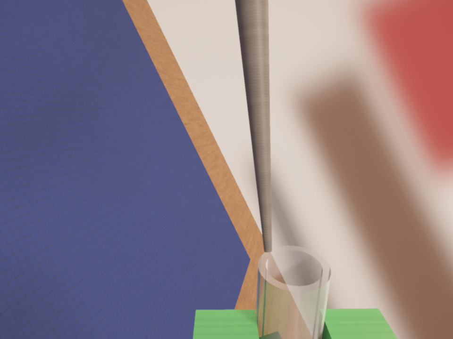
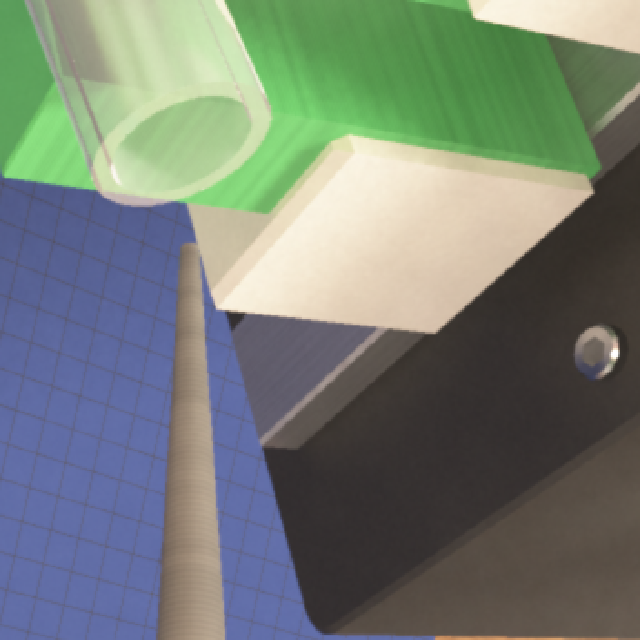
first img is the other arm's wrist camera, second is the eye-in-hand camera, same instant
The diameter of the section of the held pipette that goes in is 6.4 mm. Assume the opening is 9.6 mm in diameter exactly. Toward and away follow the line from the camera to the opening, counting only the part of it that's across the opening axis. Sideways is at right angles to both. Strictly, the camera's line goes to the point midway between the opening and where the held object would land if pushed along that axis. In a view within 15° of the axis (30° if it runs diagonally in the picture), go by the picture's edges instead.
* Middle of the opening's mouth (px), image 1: x=294, y=266
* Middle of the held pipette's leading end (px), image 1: x=268, y=251
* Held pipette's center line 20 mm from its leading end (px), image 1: x=259, y=126
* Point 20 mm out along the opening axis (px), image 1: x=304, y=158
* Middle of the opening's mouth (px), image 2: x=181, y=146
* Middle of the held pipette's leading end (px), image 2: x=189, y=248
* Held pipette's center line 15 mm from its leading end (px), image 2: x=190, y=440
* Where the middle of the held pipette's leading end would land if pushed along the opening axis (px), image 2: x=168, y=194
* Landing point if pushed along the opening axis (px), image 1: x=266, y=273
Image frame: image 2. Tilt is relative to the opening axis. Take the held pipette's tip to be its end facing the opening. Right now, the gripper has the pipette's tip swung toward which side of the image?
Right
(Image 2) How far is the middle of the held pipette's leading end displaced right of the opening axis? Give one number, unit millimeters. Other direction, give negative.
-2.0
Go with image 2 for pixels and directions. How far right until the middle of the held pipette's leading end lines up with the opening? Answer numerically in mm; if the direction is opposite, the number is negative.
+2.0
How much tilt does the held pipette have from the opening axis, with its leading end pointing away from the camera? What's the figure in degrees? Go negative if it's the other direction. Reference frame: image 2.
+10
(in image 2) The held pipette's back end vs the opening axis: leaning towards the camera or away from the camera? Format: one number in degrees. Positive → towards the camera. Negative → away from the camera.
+10
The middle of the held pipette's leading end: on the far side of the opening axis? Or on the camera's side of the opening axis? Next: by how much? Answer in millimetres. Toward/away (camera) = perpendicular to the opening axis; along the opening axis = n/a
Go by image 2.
4.8 mm to the far side
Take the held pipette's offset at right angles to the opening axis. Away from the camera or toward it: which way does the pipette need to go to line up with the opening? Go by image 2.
toward
